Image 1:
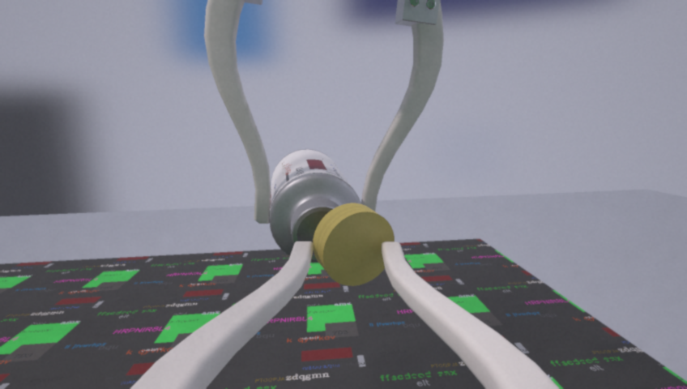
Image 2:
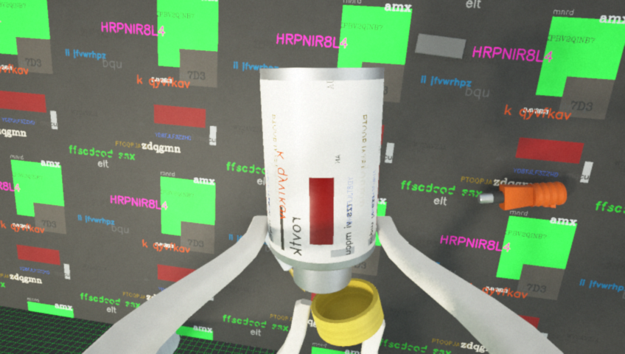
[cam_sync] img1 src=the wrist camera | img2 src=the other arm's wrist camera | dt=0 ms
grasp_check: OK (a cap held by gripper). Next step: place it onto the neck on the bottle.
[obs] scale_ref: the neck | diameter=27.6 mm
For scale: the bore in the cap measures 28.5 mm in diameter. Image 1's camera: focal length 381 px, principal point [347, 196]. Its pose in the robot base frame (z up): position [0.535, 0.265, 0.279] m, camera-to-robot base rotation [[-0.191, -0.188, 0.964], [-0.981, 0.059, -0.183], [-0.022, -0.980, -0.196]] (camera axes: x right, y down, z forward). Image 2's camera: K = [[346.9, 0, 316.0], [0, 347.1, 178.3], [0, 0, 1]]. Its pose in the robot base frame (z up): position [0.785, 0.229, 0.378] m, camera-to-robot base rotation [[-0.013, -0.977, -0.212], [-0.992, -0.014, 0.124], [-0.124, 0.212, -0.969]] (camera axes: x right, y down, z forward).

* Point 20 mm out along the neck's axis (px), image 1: [326, 252]
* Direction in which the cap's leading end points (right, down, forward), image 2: [-0.25, -0.92, -0.28]
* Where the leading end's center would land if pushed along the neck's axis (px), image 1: [344, 229]
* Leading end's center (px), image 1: [348, 238]
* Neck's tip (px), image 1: [321, 234]
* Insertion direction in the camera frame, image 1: [-0.17, -0.28, 0.94]
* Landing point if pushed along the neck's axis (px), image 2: [344, 279]
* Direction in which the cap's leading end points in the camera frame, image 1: [-0.41, -0.28, 0.87]
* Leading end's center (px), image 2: [344, 298]
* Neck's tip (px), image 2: [322, 276]
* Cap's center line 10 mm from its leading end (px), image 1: [357, 247]
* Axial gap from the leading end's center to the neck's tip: 10.7 mm
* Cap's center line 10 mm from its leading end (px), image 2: [348, 315]
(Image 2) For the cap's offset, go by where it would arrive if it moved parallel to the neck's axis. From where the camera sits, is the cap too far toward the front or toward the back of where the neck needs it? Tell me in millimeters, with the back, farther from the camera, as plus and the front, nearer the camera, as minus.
-2.1 mm
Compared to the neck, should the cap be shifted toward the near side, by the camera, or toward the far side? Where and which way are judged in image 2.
Toward the far side, 2.1 mm.
